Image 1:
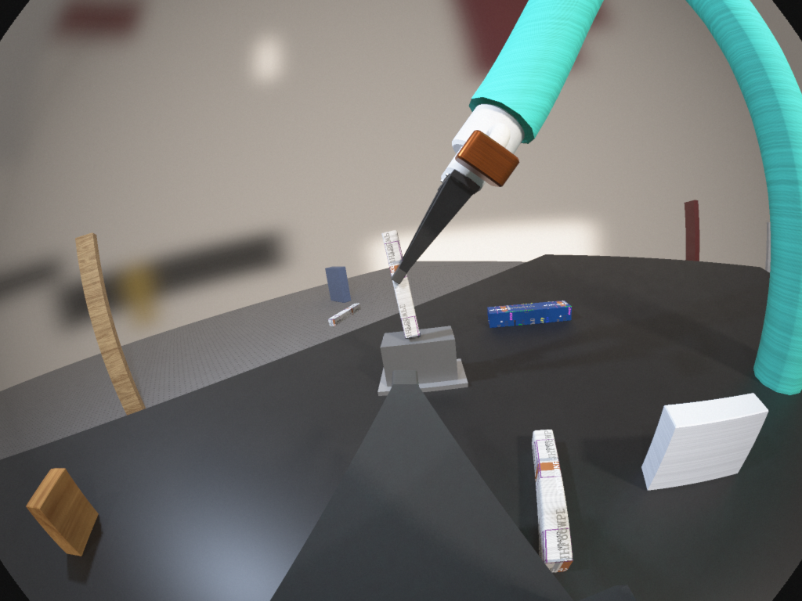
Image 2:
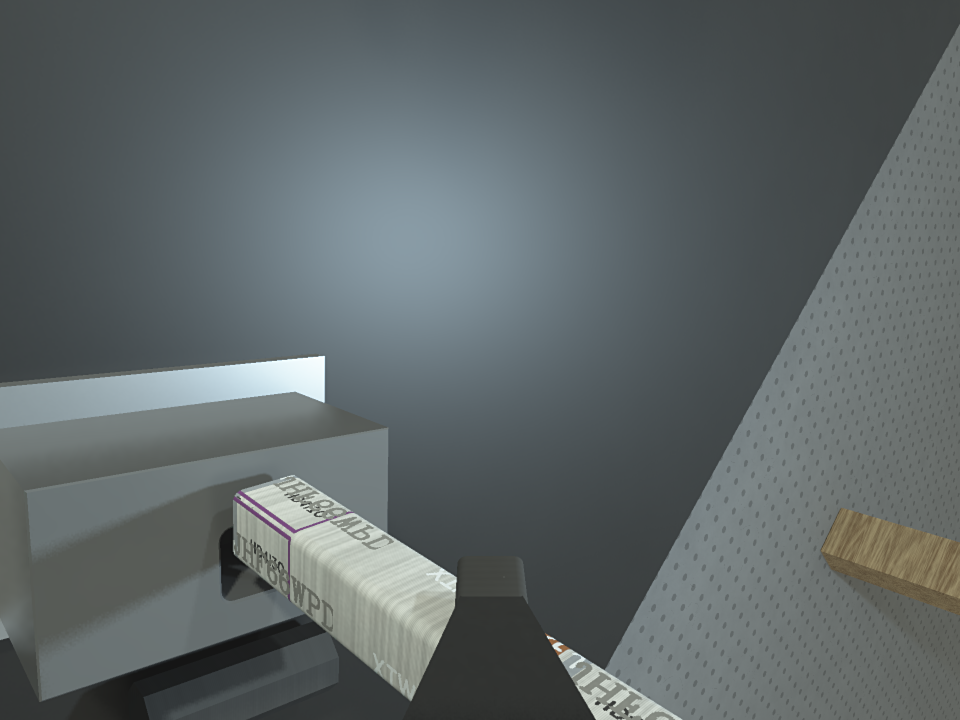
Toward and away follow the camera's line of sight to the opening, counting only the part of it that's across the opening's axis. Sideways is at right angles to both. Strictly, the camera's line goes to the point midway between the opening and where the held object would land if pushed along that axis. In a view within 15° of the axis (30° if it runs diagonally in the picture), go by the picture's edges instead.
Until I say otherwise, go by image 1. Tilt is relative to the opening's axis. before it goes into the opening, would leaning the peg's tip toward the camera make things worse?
yes

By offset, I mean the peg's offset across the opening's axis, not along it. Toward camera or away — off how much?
9.9 mm toward the camera.

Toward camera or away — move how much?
9.9 mm away from the camera.

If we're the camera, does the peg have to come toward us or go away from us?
away from us

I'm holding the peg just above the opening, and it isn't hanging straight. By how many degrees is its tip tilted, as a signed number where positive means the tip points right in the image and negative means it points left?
5°

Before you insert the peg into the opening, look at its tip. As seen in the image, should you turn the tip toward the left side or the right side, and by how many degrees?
The left side, 5 degrees
